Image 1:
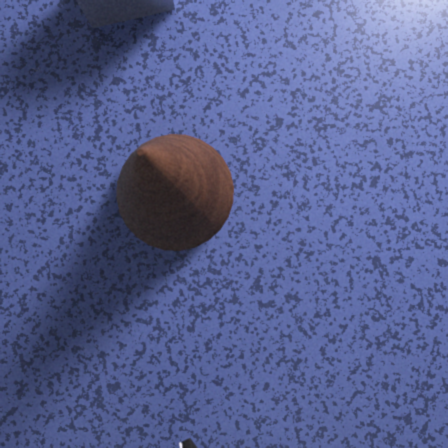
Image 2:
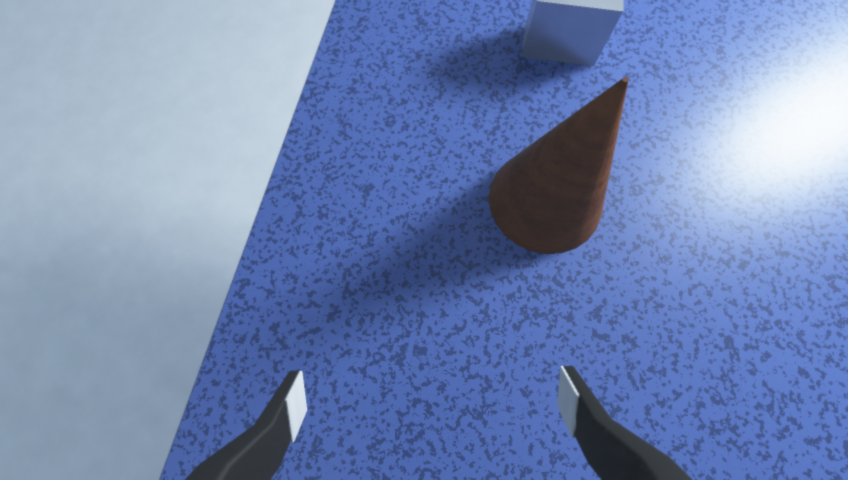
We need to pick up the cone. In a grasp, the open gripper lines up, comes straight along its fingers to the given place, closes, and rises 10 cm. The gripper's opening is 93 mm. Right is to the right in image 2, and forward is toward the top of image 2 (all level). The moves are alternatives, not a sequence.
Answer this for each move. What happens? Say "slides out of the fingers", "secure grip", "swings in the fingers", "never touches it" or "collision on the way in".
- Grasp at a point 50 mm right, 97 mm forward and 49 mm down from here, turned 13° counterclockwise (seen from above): collision on the way in
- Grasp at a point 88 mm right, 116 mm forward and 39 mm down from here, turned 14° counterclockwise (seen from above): secure grip
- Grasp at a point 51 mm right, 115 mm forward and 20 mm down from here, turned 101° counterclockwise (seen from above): slides out of the fingers
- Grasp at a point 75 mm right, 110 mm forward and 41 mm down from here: secure grip
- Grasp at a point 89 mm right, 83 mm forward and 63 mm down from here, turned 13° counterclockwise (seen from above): never touches it
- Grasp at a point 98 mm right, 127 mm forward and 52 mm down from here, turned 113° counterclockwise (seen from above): slides out of the fingers
